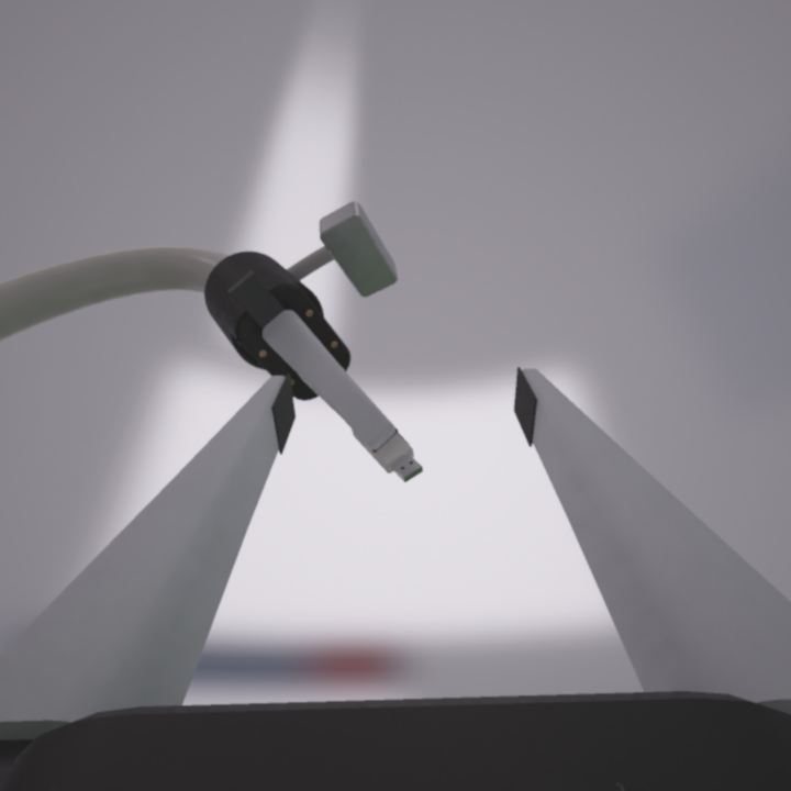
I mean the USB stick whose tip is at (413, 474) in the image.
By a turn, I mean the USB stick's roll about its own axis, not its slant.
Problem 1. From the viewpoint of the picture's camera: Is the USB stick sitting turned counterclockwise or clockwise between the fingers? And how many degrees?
clockwise, 19.4°
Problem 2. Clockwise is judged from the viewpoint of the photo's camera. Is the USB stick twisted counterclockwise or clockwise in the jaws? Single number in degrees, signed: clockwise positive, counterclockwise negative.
+19.4
